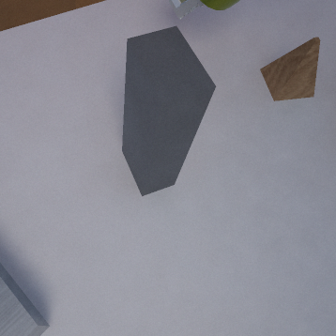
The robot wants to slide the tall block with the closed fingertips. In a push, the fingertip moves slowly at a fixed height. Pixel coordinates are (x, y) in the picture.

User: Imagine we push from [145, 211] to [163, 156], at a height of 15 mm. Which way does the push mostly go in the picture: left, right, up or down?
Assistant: up

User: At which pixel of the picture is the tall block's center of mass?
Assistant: [155, 127]

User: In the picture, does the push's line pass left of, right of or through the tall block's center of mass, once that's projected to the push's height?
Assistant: Right of it

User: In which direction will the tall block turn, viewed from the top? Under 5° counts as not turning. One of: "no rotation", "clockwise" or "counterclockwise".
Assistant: counterclockwise
